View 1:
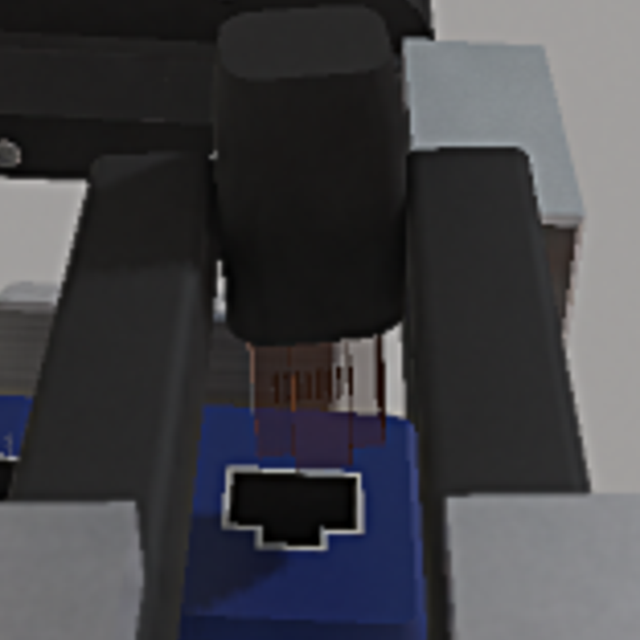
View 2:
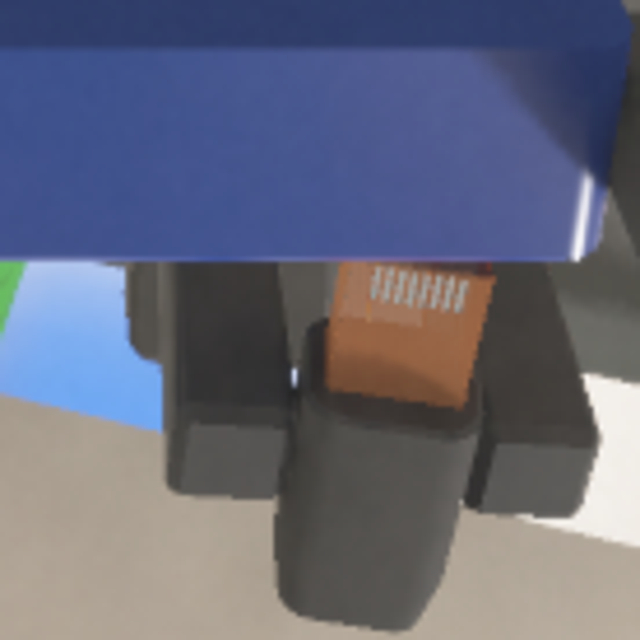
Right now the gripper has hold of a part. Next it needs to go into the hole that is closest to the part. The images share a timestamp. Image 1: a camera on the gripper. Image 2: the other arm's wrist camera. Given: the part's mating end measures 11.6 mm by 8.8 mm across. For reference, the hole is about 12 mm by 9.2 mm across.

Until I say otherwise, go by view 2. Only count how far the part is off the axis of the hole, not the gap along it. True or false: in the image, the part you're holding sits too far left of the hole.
False
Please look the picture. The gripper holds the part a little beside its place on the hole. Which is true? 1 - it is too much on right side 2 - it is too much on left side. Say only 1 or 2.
1
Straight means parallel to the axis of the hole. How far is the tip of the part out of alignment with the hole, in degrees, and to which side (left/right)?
5 degrees, right
